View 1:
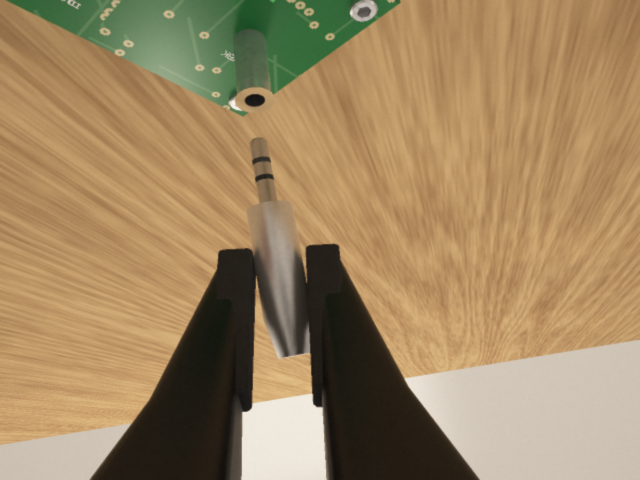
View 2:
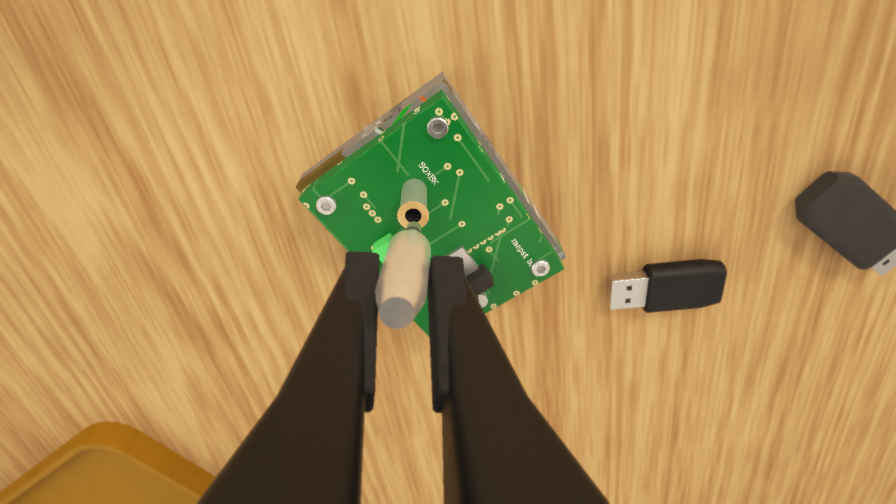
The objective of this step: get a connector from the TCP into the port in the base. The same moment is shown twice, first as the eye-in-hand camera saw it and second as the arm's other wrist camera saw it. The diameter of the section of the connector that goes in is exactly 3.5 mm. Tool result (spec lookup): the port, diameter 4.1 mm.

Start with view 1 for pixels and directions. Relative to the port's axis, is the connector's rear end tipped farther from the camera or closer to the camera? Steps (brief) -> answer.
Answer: If it were straight, the connector would be seen about 56° from end-on
It's seen about 66° from end-on
Its rear end leans 66 - 56 = 10° farther from the camera, so its leading end points closer to the camera
Answer: Farther
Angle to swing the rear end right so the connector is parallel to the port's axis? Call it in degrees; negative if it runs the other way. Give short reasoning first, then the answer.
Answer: Leading end at (257, 140)
30 mm back along its center line: (283, 292)
If it were straight, that would be at (271, 287)
The difference has a component of 11.9 px right
At about 5.7 px/mm, that's 11.9 / 5.7 = 2.1 mm
Its rear end leans asin(2.1 / 30) = 4° that way, so its leading end points left
Answer: -4
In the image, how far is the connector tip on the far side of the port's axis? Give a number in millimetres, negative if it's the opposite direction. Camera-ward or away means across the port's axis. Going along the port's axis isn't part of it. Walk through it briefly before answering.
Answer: View 1: leading end at (257, 140), port at (254, 100)
View 2: leading end at (413, 227), port at (413, 215)
Let g be the gap along the axis, d the offset away from view 1's camera, and s the offset to the right in view 1
s ≈ -0.2 mm
In view 1 it looks 7.5 mm out along the axis: 0.79 g + 0.61 d = 7.5
In view 2 it looks 2.8 mm out along the axis: 0.46 g - 0.88 d - 0.09 s = 2.8
Solving: g = 8.5 mm, d = 1.3 mm
Answer: 1.3
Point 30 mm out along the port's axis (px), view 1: (267, 239)
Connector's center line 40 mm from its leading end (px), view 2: (397, 308)
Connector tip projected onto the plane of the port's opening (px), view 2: (414, 211)
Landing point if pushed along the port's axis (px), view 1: (254, 104)
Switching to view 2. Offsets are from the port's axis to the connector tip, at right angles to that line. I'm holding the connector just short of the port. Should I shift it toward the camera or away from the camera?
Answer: I should shift it away from the camera.
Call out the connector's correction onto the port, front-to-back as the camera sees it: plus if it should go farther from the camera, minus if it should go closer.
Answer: +1.2 mm
